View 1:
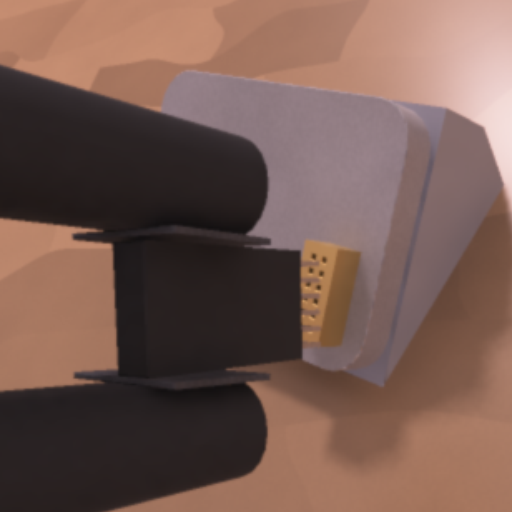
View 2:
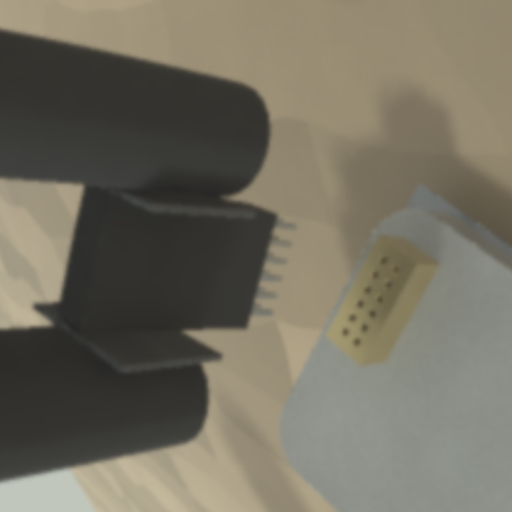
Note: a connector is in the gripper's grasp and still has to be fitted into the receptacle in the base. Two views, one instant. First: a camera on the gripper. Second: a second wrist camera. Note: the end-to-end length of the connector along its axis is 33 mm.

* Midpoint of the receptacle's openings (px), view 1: (311, 293)
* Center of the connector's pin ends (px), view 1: (312, 304)
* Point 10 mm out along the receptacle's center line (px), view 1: (271, 291)
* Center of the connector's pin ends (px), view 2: (276, 267)
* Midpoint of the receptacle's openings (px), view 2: (369, 301)
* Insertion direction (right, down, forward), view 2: [0.52, -0.04, 0.86]
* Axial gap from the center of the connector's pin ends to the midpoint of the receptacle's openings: 10.7 mm
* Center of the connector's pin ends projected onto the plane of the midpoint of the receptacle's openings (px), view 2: (322, 266)
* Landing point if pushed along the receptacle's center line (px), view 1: (353, 305)

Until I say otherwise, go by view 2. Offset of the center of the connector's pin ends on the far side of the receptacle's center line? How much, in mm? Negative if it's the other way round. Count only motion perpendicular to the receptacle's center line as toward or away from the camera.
8.4

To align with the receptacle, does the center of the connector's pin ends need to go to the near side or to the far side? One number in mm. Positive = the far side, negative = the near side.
-8.4

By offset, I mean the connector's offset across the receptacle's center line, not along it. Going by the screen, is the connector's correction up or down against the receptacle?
The correction is down on the screen.

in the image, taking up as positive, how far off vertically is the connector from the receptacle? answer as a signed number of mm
+5.4 mm

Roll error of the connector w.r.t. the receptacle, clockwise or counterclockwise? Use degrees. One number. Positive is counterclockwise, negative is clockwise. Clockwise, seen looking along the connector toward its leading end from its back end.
15

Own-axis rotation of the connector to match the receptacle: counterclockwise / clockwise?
Clockwise

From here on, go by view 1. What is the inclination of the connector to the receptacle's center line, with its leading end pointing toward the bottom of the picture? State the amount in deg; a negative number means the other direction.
-2

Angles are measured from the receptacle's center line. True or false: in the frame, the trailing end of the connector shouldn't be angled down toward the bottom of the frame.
True
